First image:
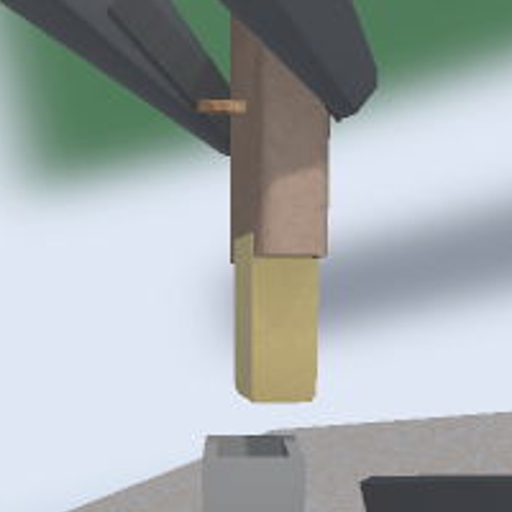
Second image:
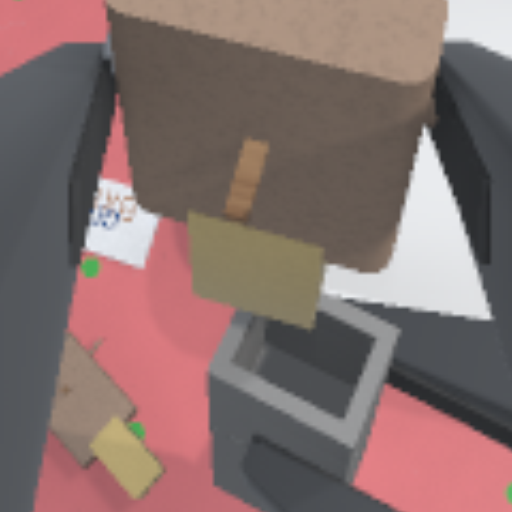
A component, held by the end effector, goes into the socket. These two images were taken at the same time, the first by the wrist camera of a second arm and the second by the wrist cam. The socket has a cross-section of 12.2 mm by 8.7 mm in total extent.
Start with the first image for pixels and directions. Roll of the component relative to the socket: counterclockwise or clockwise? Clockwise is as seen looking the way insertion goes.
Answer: Counterclockwise
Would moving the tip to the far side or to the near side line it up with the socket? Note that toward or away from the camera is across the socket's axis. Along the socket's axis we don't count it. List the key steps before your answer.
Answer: The first image: tip at (273, 397), socket at (252, 446)
The second image: tip at (263, 275), socket at (304, 349)
Let g be the gap along the axis, d the offset away from the first image's camera, and s the offset to the right in the first image
s ≈ 2.8 mm
In the first image it looks 6.7 mm out along the axis: 0.98 g + 0.19 d = 6.7
In the second image it looks -4.9 mm across the axis (right is positive): -0.94 d + 0.33 s = -4.9
Solving: g = 5.6 mm, d = 6.2 mm
Answer: Near side
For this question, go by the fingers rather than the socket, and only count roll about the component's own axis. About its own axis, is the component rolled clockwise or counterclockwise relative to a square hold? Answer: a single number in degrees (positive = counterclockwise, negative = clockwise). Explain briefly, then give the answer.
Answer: Across its tip, its midline runs from (245, 398) to (300, 397)
Square in the fingers, that would run from (248, 399) to (297, 396)
So it's rolled about 16° clockwise
Answer: -16
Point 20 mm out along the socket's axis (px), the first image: (252, 289)
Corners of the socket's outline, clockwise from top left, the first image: (218, 438), (282, 438), (289, 456), (217, 456)
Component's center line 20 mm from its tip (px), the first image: (274, 247)
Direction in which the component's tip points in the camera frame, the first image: [0.00, 0.99, 0.15]
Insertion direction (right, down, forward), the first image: [0.00, 0.99, 0.15]
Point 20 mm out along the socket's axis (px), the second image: (313, 276)
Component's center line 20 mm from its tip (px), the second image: (266, 190)
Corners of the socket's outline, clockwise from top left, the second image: (267, 283), (377, 337), (343, 421), (230, 362)
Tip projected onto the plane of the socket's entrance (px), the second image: (262, 295)
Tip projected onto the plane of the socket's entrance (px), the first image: (273, 438)
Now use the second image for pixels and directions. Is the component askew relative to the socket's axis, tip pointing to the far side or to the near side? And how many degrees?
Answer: 0°
